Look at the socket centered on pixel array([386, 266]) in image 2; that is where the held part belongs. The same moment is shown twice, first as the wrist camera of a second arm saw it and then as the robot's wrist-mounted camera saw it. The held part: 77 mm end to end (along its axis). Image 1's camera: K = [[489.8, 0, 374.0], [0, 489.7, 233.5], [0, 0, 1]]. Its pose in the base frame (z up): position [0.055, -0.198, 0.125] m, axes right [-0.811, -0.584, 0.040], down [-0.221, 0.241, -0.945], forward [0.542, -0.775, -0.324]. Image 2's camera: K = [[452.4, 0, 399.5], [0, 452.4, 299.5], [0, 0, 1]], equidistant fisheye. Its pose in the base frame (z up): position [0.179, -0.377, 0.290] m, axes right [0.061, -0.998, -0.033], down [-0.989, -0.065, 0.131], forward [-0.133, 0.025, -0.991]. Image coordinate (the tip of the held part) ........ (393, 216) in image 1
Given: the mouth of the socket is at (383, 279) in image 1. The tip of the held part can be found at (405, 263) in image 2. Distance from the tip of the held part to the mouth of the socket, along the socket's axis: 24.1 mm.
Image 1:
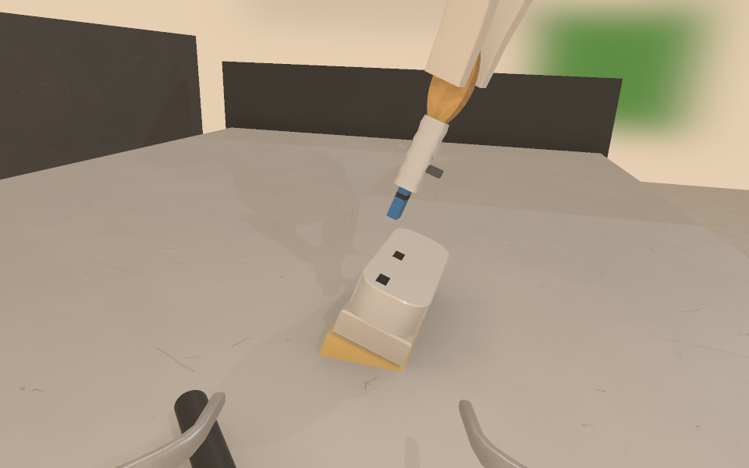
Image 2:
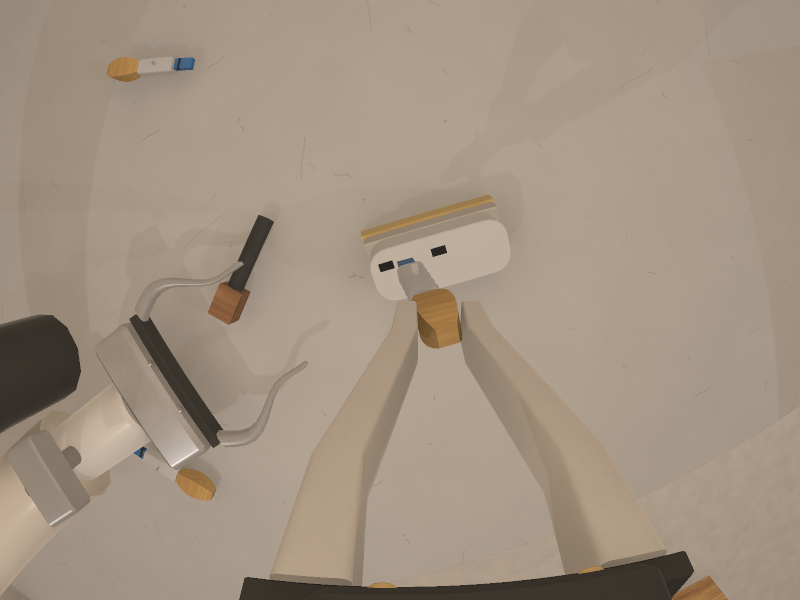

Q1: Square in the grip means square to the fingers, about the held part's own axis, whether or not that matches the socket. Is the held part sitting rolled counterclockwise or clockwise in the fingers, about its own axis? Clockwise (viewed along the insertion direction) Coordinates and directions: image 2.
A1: Counterclockwise
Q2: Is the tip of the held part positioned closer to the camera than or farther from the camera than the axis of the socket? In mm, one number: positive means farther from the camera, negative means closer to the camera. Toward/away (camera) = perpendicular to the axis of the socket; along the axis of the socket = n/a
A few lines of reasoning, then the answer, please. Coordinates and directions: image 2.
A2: Image 2: tip at (405, 263), socket at (386, 266)
Image 1: tip at (393, 216), socket at (383, 279)
Let g be the gap along the axis, d the offset away from image 2's camera, and s the offset to the right in image 2
s ≈ 10.3 mm
In image 2 it looks -0.5 mm out along the axis: 0.37 g + 0.93 d - 0.05 s = -0.5
In image 1 it looks 27.1 mm out along the axis: 0.89 g - 0.1 d + 0.45 s = 27.1
Solving: g = 24.2 mm, d = -9.6 mm
Answer: -9.6
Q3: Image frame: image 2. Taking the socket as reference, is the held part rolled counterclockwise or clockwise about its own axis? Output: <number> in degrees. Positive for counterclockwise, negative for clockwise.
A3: -4
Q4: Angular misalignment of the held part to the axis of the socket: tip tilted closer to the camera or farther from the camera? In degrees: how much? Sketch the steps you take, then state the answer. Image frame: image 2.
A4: Tip at (405, 263)
50 mm back along its center line: (429, 304)
If it were straight, that would be at (414, 308)
The difference has a component of 1.5 px closer to the camera
At about 2.19 px/mm, that's 1.5 / 2.19 = 0.7 mm
Its back end leans asin(0.7 / 50) = 1° that way, so its tip points farther from the camera
Answer: 1 degree farther
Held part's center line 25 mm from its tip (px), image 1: (416, 164)
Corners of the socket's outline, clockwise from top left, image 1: (380, 273), (390, 278), (385, 285), (375, 280)
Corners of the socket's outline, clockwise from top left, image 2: (377, 264), (392, 260), (394, 268), (380, 272)
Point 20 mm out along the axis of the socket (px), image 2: (387, 280)
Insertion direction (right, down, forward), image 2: [-0.06, -0.44, 0.90]
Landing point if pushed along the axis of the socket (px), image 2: (402, 247)
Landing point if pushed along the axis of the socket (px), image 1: (373, 261)
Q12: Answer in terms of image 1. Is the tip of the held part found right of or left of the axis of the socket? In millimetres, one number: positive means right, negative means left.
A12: -6.9
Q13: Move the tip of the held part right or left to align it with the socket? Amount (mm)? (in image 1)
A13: 6.9 mm right
